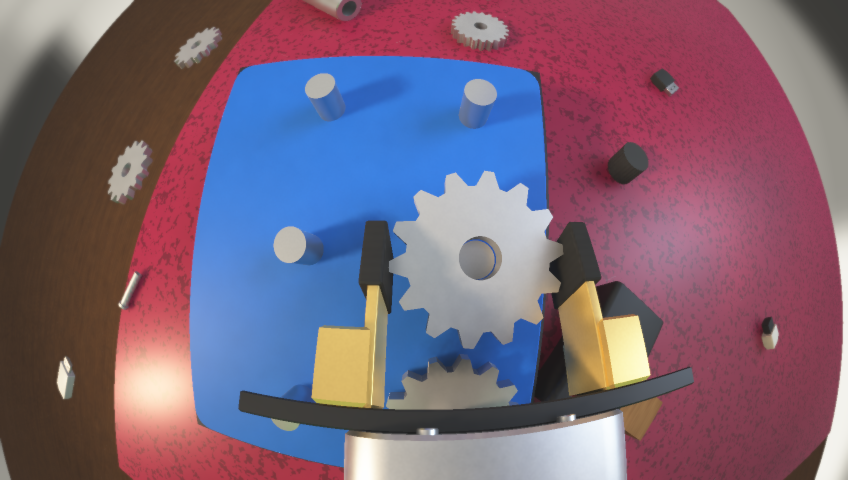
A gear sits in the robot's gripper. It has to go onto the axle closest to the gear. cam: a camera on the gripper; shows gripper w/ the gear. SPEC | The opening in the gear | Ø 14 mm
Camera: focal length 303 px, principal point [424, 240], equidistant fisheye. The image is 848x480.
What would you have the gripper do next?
It's lined up and straight, so guide it straight on.

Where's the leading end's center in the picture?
[476, 259]

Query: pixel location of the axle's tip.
[475, 259]

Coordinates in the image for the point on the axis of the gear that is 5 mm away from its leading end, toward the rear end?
[478, 258]

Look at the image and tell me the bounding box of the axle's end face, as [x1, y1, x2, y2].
[456, 240, 494, 279]

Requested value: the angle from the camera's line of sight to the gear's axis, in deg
10

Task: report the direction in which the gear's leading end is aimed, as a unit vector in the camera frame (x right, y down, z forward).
[0.00, 0.12, 0.99]

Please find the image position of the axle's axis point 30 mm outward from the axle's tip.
[497, 253]

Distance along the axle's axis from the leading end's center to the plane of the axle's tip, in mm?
Unclear from nearly end-on: probably 0 to 9 mm. A look from the side would help.

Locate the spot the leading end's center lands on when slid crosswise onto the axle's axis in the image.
[475, 259]

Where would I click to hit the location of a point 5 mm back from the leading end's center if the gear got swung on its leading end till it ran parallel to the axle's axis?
[479, 258]

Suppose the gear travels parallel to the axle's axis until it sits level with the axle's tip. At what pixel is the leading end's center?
[476, 259]

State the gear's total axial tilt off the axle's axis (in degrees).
1
